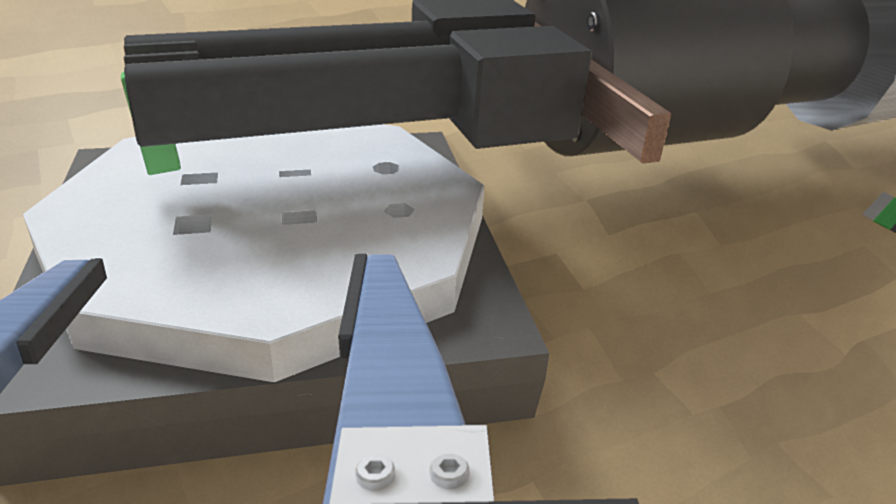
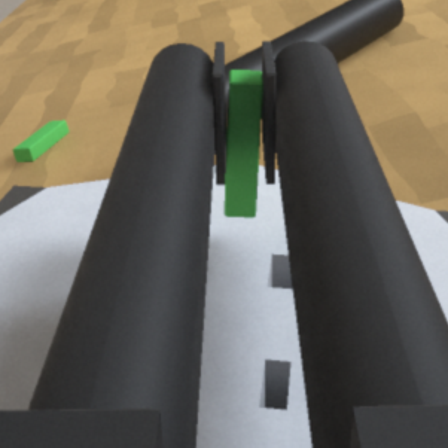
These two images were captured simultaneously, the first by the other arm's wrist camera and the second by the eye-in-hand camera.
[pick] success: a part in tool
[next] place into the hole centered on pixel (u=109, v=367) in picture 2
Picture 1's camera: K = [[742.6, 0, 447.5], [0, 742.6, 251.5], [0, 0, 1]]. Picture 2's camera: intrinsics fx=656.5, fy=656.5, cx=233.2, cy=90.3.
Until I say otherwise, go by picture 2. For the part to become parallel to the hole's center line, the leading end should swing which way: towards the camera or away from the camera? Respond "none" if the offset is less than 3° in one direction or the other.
Away
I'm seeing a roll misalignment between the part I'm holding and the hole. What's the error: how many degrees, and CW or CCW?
8° CCW
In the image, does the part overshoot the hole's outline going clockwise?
No.
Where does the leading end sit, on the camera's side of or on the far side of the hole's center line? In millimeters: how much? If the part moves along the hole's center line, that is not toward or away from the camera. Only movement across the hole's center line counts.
Far side, 29.5 mm
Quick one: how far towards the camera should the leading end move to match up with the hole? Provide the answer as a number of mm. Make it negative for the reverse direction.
+29.5
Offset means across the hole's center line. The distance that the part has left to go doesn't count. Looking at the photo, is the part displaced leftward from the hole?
No
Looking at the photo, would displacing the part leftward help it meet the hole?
Yes
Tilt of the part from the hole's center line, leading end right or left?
Left
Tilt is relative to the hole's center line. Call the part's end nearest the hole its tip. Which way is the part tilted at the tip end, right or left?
Left
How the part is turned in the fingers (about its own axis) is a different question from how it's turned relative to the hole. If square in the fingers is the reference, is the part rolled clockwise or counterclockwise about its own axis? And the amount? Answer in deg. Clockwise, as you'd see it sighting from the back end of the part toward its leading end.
0°
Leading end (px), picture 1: (164, 168)
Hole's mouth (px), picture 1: (298, 217)
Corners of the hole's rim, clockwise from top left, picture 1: (281, 212), (315, 209), (316, 222), (281, 224)
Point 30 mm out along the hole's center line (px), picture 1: (290, 112)
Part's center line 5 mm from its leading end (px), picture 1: (159, 151)
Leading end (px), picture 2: (239, 207)
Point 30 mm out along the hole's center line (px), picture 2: (90, 197)
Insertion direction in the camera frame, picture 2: [0.02, 0.93, 0.36]
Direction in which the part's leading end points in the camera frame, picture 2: [-0.04, 0.95, 0.30]
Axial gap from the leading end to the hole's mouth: 8.6 mm
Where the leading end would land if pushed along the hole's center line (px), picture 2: (240, 245)
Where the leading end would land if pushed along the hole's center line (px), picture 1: (169, 196)
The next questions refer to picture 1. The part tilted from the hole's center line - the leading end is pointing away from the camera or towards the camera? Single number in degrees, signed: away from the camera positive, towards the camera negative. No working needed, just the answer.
-3
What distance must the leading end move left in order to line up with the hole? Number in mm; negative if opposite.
-32.9
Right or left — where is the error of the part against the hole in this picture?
Left
